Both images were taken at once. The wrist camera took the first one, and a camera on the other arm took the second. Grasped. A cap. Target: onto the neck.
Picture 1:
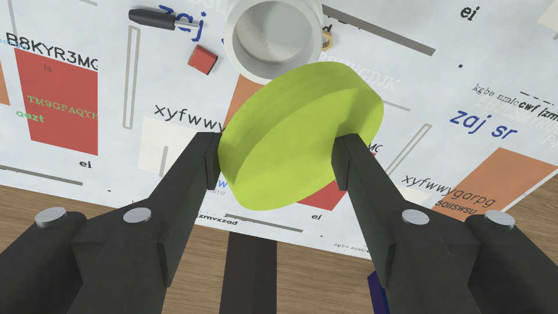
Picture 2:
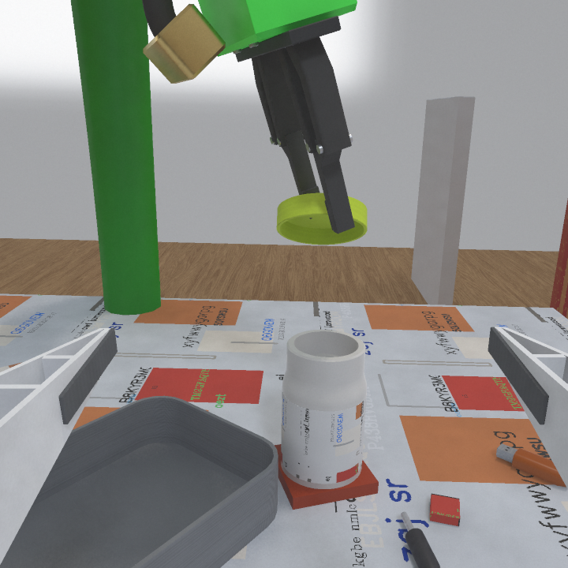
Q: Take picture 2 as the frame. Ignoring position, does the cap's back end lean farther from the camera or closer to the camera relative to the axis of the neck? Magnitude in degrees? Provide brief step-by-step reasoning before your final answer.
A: If it were straight, the cap would be seen about 78° from end-on
It's seen about 110° from end-on
Its back end leans 110 - 78 = 32° farther from the camera, so its leading end points closer to the camera
Final answer: farther, 32°
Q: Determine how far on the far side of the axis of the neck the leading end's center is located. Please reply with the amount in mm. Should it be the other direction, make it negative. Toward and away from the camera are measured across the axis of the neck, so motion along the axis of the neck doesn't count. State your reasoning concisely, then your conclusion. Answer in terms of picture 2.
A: Picture 2: leading end at (321,230), neck at (326,343)
Picture 1: leading end at (292,130), neck at (273,43)
Let g be the gap along the axis, d the offset away from picture 2's camera, and s the offset to the right in picture 2
s ≈ -5.3 mm
In picture 2 it looks 65.8 mm out along the axis: 0.92 g + 0.39 d = 65.8
In picture 1 it looks 7.4 mm across the axis (right is positive): 0.94 d - 0.35 s = 7.4
Solving: g = 69.0 mm, d = 5.9 mm
Final answer: +5.9
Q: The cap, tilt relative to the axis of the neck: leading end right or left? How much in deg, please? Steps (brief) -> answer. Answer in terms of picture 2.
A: Leading end at (321,230)
10 mm back along its center line: (321,214)
If it were straight, that would be at (322,213)
The difference has a component of 0.4 px left
At about 1.7 px/mm, that's 0.4 / 1.7 = 0.2 mm
Its back end leans asin(0.2 / 10) = 1° that way, so its leading end points right
Final answer: right, 1°
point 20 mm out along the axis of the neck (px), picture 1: (272,63)
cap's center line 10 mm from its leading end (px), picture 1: (309,152)
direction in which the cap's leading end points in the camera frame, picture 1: [-0.49, -0.72, 0.49]
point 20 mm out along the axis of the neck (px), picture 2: (327,313)
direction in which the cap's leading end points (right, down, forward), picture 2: [-0.03, 0.97, -0.25]
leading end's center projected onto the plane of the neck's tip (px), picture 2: (317,339)
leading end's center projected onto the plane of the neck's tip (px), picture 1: (289,38)
